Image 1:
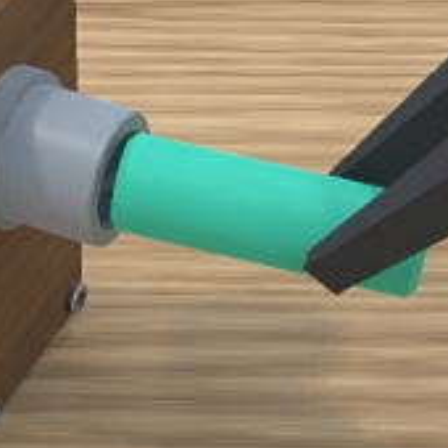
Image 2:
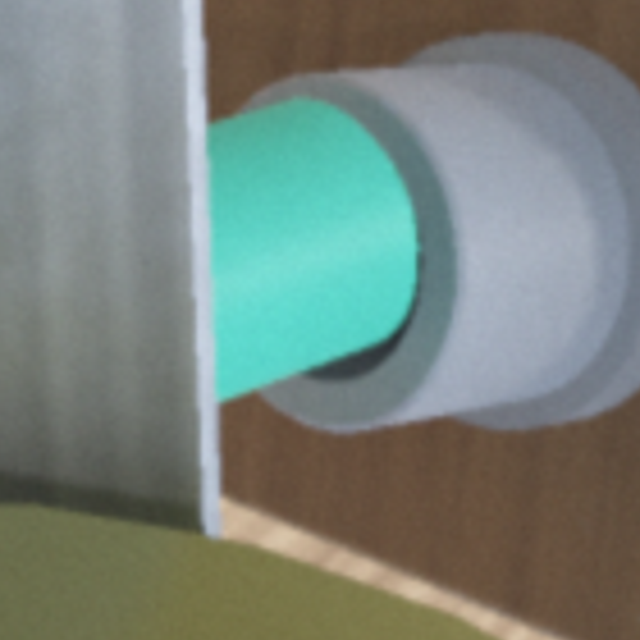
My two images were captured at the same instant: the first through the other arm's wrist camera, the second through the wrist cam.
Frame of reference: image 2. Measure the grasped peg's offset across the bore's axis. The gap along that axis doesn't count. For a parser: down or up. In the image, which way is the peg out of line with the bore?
up

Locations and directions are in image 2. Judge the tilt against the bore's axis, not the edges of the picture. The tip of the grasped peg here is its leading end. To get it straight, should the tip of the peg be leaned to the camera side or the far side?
Lean it 8.9° to the far side.

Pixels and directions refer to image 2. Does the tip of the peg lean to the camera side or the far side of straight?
It leans to the camera side, by 8.9°.

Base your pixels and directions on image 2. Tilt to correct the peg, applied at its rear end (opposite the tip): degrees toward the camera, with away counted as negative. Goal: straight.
8.9°

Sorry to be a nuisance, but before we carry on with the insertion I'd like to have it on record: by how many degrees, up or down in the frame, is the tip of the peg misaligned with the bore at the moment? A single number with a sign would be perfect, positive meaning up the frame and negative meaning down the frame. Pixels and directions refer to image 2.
+9.6°

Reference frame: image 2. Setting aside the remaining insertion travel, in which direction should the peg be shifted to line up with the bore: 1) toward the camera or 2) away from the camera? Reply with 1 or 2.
2

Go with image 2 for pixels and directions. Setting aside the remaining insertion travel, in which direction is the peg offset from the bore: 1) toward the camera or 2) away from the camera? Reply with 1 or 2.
1

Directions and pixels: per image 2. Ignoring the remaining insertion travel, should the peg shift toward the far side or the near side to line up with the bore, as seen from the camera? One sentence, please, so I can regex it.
It should shift toward the far side.
